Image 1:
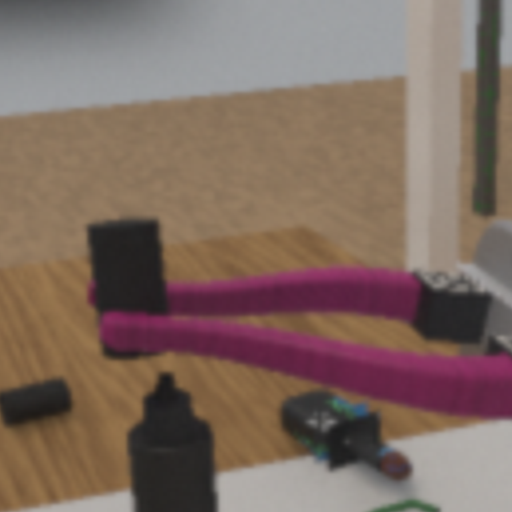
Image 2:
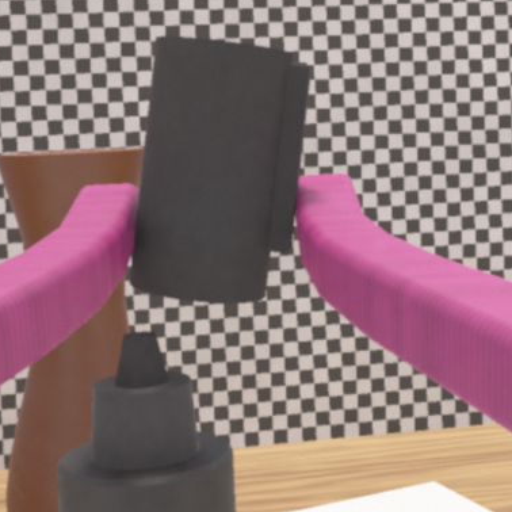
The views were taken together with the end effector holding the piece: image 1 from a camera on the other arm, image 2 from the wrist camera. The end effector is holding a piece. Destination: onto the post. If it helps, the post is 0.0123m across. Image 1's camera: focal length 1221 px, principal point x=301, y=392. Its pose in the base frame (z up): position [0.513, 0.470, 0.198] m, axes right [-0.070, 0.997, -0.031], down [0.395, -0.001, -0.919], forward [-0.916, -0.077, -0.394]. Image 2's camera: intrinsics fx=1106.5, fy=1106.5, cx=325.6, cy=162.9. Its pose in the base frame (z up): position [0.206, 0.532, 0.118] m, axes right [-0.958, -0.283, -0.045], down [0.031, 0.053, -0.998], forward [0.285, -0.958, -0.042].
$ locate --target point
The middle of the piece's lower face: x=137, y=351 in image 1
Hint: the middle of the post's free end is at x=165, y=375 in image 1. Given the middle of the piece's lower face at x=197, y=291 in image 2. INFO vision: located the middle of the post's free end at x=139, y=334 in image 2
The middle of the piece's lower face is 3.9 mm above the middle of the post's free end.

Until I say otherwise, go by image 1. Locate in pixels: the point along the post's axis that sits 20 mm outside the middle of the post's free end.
x=158, y=289
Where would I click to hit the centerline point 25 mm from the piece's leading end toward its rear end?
x=124, y=241
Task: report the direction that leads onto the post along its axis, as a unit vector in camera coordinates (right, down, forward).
[0.03, 0.92, 0.39]
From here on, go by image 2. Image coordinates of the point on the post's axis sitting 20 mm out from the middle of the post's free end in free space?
x=130, y=159
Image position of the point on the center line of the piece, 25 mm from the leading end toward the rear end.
x=221, y=81
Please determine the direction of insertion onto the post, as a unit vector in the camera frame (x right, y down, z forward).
[0.04, 1.00, 0.04]
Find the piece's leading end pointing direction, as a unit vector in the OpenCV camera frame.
[-0.11, 0.99, 0.03]
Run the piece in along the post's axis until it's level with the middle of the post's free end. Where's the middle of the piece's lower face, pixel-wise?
x=199, y=323
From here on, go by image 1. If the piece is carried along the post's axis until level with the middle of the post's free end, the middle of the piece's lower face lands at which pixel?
x=139, y=367
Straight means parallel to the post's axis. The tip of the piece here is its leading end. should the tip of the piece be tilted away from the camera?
yes
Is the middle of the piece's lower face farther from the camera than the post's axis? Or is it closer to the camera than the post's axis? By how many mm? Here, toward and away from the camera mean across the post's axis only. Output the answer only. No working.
farther, 6 mm
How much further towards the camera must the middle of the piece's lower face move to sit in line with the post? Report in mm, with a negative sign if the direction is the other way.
6
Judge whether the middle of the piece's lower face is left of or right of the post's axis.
left
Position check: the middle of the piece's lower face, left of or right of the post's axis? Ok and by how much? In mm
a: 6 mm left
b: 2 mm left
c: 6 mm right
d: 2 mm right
a
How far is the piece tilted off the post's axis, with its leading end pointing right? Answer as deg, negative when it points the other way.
2
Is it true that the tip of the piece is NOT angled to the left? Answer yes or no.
yes
